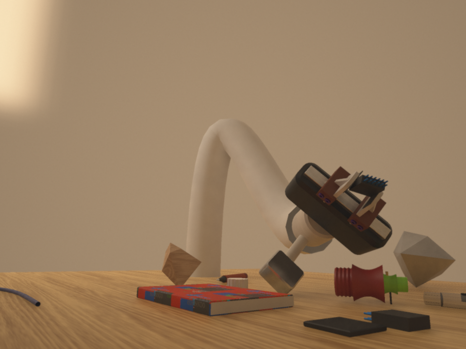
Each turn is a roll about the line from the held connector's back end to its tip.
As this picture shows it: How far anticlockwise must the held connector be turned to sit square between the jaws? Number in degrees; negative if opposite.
-24.8
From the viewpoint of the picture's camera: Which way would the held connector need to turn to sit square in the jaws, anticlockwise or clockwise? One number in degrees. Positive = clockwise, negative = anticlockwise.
24.8
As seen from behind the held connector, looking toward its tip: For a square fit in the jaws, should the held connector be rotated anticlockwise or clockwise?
anticlockwise
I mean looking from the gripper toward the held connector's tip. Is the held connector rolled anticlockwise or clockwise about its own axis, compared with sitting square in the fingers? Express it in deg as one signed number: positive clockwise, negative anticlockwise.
24.8
